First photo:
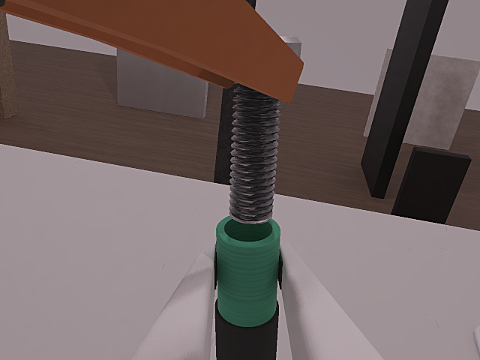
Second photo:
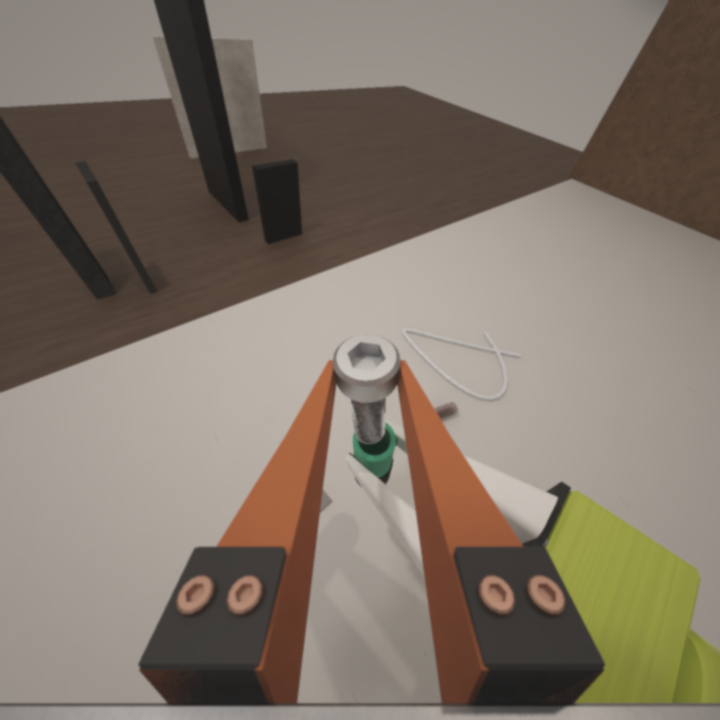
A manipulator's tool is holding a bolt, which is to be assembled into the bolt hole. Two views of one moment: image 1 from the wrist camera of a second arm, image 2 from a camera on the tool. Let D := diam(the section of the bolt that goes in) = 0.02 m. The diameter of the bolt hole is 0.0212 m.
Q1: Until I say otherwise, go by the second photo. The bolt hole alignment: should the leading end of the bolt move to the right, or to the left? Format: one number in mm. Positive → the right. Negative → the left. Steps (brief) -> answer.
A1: Tip at (369, 430), bolt hole at (374, 439)
Gap along the axis ≈ 3.3 mm
Pushed straight in, it lands at (369, 432)
Its miss has a component of 5.4 px to the left
Scale that way ≈ 1.54 px/mm
Offset = 5.4 / 1.54 = 3.5 mm
So: 3.5

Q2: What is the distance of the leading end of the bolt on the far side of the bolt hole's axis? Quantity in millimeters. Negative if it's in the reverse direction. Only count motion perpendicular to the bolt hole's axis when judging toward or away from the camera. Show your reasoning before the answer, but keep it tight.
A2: The second photo: tip at (369, 430), bolt hole at (374, 439)
The first photo: tip at (250, 215), bolt hole at (248, 228)
Let g be the gap along the axis, d the offset away from the second photo's camera, and s the offset to the right in the second photo
s ≈ -3.5 mm
In the second photo it looks 5.1 mm out along the axis: 0.34 g + 0.94 d + 0.02 s = 5.1
In the first photo it looks 5.7 mm out along the axis: 0.85 g + 0.35 d - 0.4 s = 5.7
Solving: g = 3.3 mm, d = 4.3 mm
So: 4.3

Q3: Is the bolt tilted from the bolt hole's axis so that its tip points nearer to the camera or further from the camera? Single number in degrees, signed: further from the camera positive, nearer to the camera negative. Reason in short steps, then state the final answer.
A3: If it were straight, the bolt would be seen about 21° from end-on
It's seen about 26° from end-on
Its back end leans 26 - 21 = 5° further from the camera, so its tip points nearer to the camera
So: -5

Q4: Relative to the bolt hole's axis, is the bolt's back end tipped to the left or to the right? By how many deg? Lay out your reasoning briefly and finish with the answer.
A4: Tip at (369, 430)
50 mm back along its center line: (367, 387)
If it were straight, that would be at (370, 393)
The difference has a component of 3.3 px to the left
At about 1.95 px/mm, that's 3.3 / 1.95 = 1.7 mm
Its back end leans asin(1.7 / 50) = 2° that way, so its tip points to the right
So: 2° left
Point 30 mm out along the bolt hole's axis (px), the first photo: (249, 165)
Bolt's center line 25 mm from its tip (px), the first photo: (253, 162)
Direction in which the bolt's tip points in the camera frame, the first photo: [-0.04, 0.94, 0.35]
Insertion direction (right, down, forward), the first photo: [0.00, 0.91, 0.42]
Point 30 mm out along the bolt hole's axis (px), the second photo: (375, 420)
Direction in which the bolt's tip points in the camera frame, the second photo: [0.03, 0.63, 0.77]
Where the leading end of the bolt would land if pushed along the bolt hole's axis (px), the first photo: (250, 221)

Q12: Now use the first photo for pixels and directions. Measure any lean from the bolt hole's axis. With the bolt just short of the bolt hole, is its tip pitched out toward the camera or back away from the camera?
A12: Out toward the camera
